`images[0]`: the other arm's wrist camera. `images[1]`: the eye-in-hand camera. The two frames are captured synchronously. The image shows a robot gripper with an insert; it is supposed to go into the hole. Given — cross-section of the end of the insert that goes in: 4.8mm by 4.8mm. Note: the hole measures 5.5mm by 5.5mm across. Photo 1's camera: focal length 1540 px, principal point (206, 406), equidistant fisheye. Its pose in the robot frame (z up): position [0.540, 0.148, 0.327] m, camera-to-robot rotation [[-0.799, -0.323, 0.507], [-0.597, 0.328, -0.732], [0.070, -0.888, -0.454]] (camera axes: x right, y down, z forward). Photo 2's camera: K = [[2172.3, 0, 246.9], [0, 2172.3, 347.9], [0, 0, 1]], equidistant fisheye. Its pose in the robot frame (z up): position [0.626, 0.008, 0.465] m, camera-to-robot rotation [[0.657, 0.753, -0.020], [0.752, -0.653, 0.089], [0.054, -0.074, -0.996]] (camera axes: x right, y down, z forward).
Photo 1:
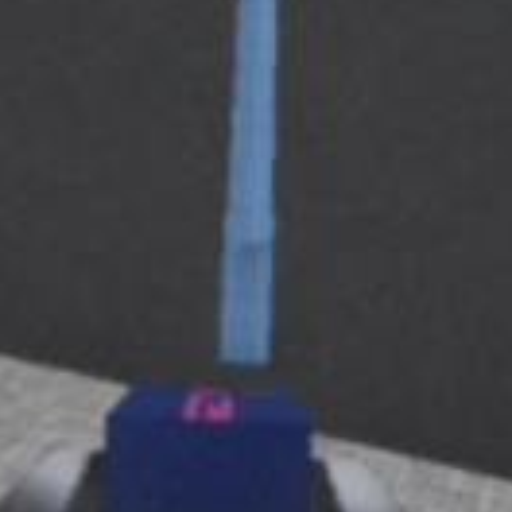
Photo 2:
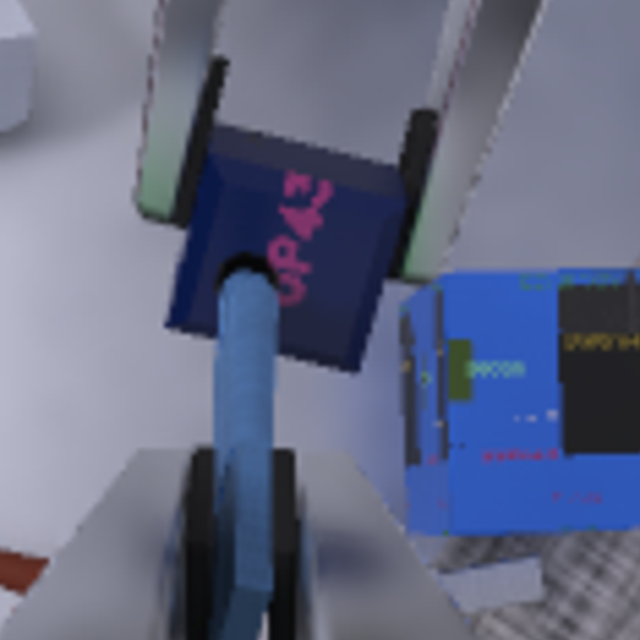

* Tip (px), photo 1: (243, 360)
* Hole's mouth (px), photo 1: (242, 391)
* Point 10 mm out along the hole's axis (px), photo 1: (246, 293)
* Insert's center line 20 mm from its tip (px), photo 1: (251, 164)
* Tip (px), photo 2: (246, 294)
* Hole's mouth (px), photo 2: (247, 282)
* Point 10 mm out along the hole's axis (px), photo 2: (246, 314)
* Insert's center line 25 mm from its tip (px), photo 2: (244, 381)
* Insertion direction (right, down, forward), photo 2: [0.01, -0.32, 0.95]
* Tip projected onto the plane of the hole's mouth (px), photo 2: (246, 285)
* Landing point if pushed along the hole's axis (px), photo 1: (242, 391)
